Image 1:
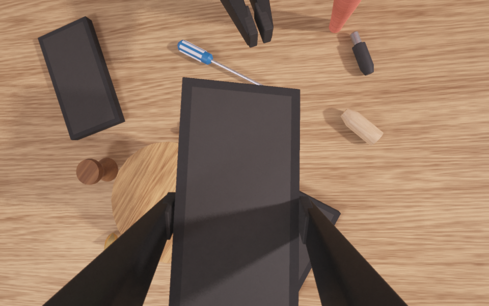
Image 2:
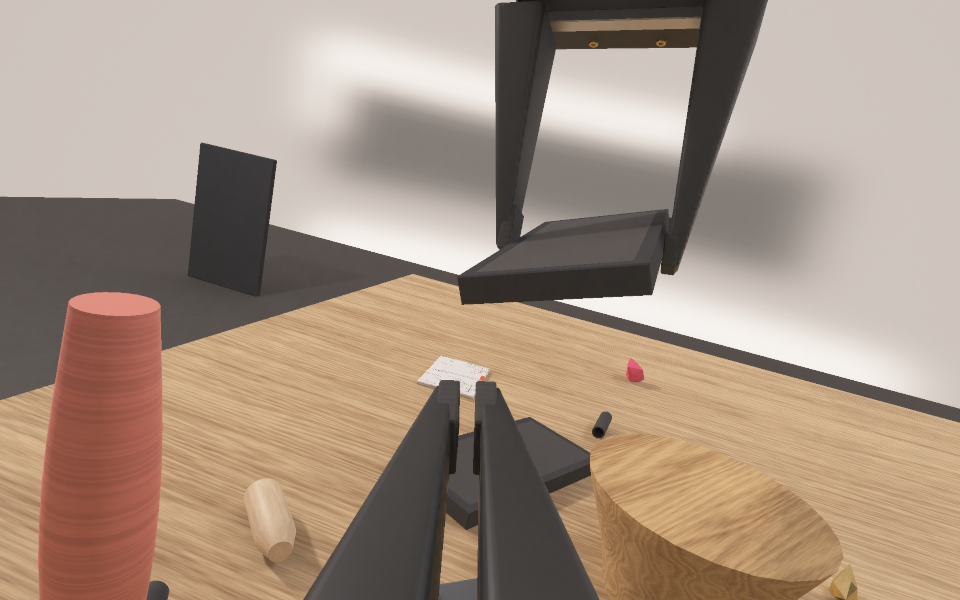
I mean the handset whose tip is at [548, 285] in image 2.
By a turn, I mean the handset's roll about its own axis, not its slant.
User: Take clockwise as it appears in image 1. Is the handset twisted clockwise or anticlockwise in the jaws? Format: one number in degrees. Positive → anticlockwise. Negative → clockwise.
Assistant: -11
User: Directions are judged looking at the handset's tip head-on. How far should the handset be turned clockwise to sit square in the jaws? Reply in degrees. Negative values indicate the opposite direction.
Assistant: +11
